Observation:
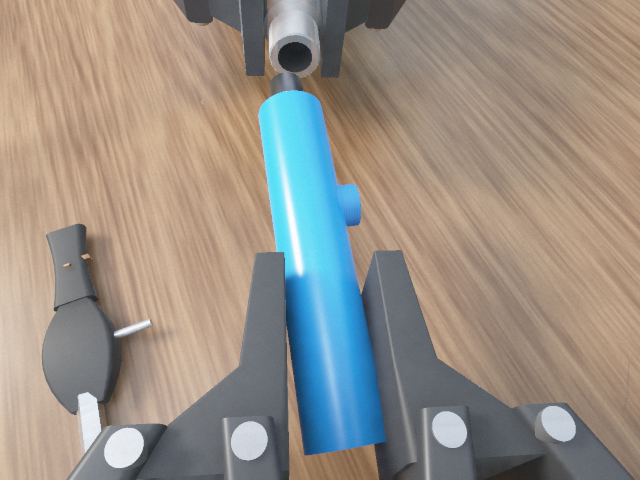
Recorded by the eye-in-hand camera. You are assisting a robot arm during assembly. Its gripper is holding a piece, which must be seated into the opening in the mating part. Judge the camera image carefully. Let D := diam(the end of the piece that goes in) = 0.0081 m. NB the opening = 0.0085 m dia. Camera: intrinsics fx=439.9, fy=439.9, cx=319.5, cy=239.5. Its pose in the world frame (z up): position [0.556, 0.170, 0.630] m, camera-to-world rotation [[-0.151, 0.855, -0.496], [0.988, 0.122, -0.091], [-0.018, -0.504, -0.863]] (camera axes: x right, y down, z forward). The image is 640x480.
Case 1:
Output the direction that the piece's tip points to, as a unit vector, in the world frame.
[-0.95, -0.31, 0.11]
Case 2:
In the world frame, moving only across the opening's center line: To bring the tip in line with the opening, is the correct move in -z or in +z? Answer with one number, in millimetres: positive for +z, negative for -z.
2.1
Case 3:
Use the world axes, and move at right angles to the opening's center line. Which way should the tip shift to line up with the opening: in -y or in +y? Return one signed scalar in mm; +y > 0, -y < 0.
2.6
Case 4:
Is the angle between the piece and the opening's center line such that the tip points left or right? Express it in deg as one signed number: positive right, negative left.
-6
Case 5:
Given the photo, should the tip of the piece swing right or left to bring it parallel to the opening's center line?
right
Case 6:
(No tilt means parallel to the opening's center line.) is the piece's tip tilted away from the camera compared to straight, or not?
no
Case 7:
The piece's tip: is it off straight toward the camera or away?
Toward, by 8°.
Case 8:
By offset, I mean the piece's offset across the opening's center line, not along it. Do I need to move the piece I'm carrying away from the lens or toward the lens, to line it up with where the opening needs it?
I need to move it toward the lens.
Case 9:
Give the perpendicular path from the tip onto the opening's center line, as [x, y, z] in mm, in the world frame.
[-0.7, 2.6, 2.1]
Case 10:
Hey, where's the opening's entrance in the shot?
x=295, y=57
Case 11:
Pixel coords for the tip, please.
x=285, y=84
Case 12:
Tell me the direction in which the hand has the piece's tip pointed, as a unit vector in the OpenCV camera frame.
[-0.16, -0.90, 0.40]
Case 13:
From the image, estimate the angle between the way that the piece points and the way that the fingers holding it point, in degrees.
13
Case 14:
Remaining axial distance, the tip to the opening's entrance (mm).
7.2 mm
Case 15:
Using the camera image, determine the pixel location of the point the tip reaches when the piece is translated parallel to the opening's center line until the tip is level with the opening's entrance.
x=284, y=65
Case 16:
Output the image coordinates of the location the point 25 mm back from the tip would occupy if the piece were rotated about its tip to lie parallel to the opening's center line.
x=287, y=160
